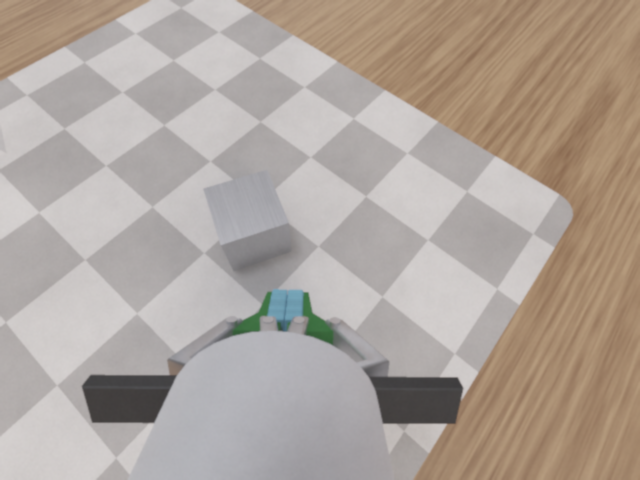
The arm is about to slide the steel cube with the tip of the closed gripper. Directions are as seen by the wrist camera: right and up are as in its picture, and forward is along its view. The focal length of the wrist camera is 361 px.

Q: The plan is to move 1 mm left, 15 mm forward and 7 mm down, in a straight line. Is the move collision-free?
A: Yes

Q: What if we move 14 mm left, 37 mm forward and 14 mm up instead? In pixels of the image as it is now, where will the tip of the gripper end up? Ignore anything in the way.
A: (270, 266)
